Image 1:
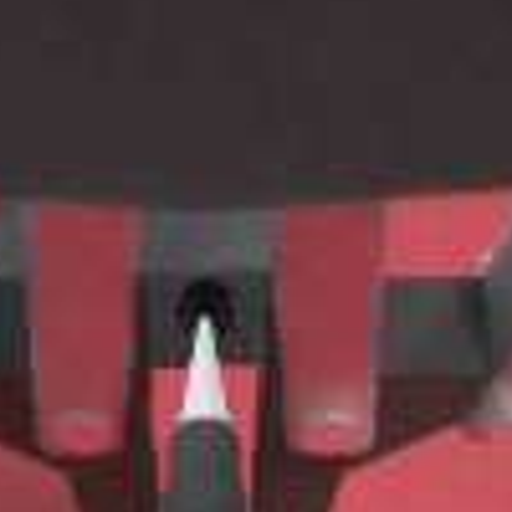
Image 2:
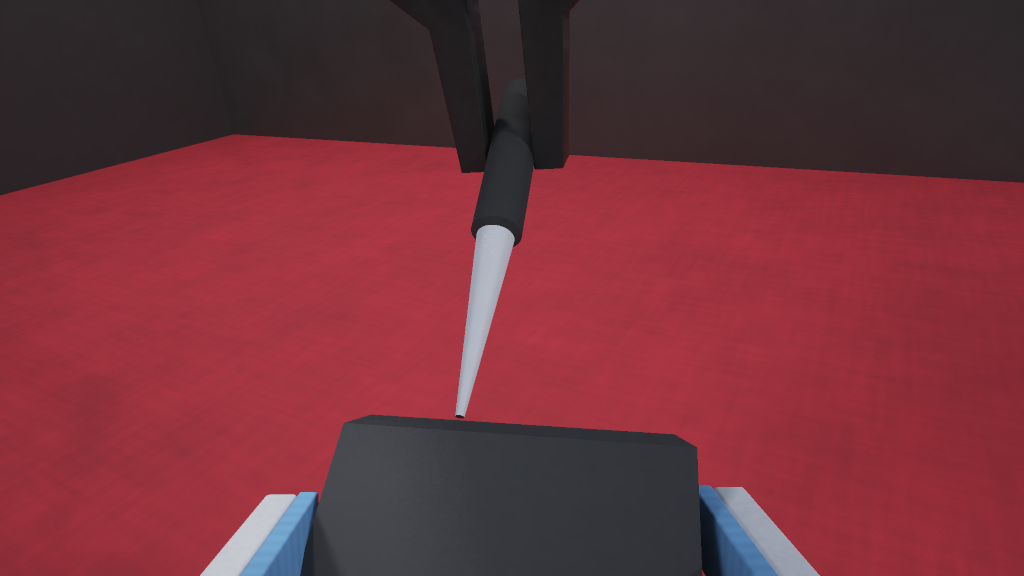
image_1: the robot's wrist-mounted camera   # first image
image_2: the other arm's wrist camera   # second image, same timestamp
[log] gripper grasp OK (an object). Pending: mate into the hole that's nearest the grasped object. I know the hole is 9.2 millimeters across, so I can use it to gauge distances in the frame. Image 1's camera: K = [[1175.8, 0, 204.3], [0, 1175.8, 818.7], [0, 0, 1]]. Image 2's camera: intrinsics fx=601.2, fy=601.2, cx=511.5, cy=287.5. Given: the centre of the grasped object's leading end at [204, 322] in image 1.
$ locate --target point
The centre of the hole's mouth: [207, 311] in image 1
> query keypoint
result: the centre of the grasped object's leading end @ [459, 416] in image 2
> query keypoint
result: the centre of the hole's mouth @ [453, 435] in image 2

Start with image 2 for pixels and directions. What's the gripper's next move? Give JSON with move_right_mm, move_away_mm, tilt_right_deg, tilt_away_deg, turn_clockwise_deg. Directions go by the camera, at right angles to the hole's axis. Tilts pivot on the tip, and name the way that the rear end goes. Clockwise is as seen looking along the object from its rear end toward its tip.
{"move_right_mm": -0.4, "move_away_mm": -0.1, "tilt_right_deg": 0, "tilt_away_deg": 0, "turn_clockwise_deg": 0}
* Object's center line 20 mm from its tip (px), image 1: [204, 390]
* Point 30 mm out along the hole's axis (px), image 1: [208, 414]
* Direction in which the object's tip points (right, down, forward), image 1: [0.00, -0.73, 0.68]
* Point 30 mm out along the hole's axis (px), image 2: [486, 267]
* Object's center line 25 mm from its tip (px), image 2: [487, 278]
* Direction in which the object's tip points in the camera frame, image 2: [-0.14, 0.81, -0.56]
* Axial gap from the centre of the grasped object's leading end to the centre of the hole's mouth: 3 mm
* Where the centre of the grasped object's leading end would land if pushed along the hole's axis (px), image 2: [456, 435]
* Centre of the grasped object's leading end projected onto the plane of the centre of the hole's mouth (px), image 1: [204, 313]
